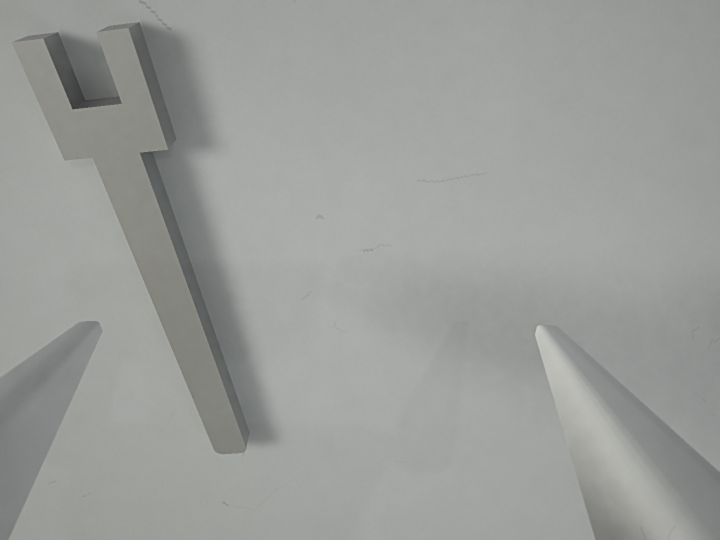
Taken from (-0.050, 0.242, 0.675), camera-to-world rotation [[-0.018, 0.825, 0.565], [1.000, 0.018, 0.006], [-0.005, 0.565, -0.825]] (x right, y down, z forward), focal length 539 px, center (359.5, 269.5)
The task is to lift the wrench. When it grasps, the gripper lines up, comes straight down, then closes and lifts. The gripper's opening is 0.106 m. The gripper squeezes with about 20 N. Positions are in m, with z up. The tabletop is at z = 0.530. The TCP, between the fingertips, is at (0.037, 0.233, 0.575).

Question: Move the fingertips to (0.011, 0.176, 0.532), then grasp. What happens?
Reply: It's held firmly, and lifts cleanly.

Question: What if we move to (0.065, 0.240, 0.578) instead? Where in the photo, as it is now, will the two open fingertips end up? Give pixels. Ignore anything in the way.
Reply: (149, 415) and (543, 419)

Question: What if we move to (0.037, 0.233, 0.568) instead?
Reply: (112, 309) and (528, 313)

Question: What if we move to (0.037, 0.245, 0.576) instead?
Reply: (145, 330) and (583, 334)

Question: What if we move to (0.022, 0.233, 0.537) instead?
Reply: (141, 200) and (511, 203)
